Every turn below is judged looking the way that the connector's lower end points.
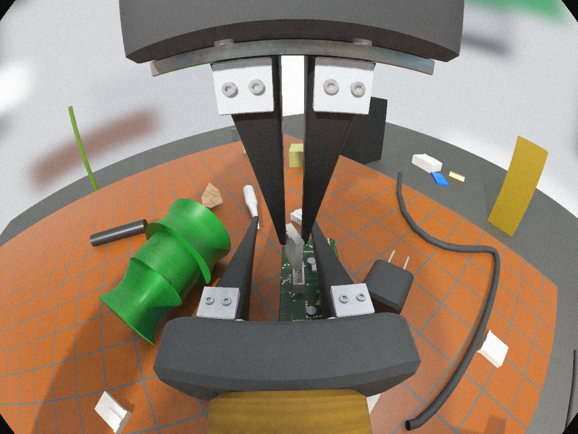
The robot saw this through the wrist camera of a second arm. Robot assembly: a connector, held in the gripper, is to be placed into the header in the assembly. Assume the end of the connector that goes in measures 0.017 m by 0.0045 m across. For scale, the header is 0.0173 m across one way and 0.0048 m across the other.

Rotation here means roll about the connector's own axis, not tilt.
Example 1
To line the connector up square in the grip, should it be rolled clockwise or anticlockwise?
Clockwise
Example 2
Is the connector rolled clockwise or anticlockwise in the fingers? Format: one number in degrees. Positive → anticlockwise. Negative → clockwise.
22
